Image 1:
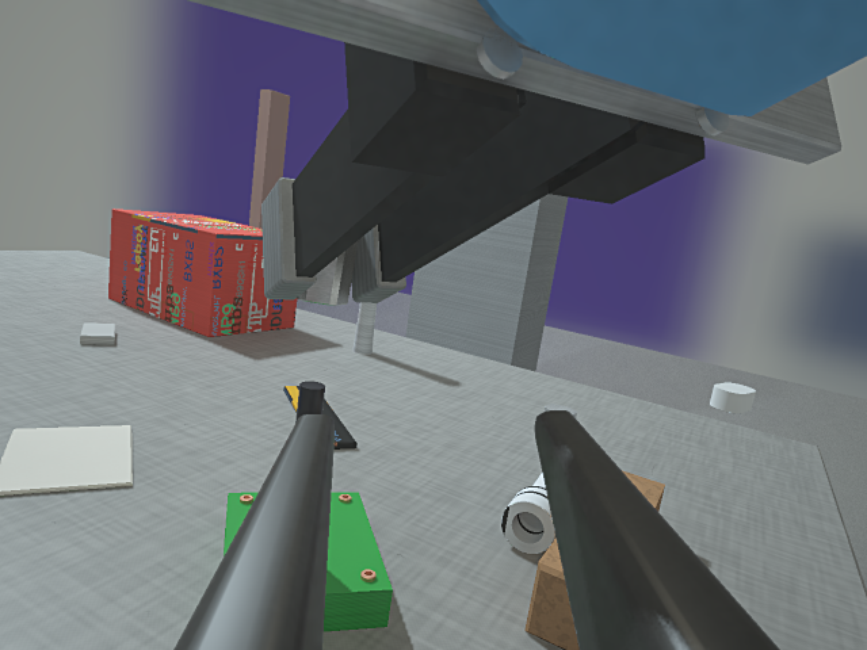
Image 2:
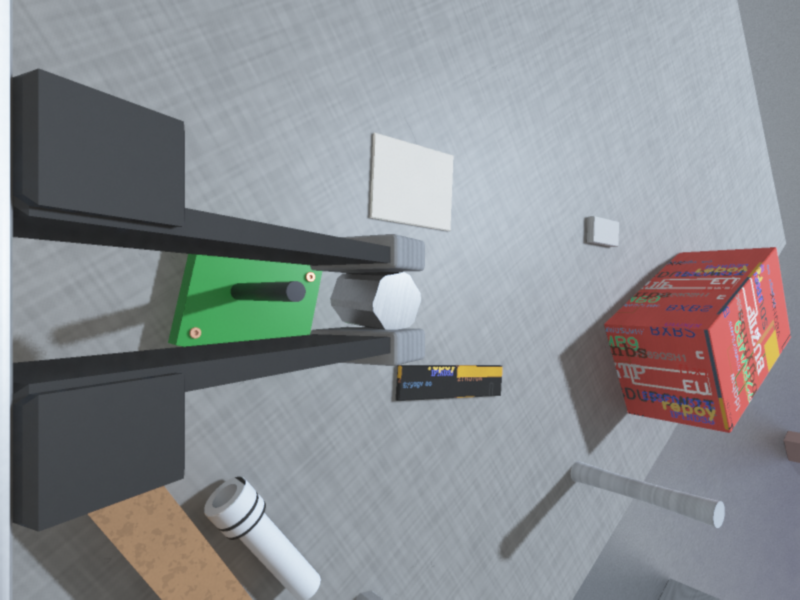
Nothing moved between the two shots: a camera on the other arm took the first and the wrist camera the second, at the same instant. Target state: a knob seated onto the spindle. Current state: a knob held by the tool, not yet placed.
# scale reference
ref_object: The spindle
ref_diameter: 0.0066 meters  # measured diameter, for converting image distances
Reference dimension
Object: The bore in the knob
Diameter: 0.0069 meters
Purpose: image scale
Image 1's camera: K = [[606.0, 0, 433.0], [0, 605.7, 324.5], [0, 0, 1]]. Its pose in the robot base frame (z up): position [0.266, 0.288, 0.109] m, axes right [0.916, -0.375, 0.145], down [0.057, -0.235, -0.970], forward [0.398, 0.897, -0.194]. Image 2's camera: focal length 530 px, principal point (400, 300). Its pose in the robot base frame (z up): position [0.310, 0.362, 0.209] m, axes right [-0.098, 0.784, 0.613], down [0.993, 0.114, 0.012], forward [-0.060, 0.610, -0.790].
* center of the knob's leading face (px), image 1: (318, 299)
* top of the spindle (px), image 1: (312, 385)
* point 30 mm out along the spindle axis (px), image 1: (325, 270)
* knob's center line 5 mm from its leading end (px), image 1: (321, 280)
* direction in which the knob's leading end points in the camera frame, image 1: [-0.19, 0.97, 0.16]
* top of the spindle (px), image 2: (296, 291)
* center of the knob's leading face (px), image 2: (353, 296)
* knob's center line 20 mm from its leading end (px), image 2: (395, 301)
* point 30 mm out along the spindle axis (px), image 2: (348, 291)
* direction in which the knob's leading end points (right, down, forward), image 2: [-0.61, -0.07, 0.79]
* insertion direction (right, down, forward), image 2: [-0.61, -0.01, 0.79]
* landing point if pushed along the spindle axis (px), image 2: (317, 296)
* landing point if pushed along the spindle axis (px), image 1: (309, 376)
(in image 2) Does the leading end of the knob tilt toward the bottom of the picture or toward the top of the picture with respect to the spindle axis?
up
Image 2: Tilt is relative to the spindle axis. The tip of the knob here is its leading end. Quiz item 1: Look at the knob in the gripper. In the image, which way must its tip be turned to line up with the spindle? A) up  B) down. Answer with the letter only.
B
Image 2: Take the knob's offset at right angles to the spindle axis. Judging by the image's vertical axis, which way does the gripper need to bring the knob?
Up
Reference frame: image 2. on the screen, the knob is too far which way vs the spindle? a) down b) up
a
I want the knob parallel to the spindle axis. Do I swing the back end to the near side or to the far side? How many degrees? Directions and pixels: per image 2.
0°
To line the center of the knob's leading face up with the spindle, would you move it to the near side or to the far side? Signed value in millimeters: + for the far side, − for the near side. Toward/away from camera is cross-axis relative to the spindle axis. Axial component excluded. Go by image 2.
-7.3
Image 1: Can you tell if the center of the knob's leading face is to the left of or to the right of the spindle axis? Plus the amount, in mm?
left, 1.0 mm
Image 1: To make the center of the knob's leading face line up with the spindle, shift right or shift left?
right
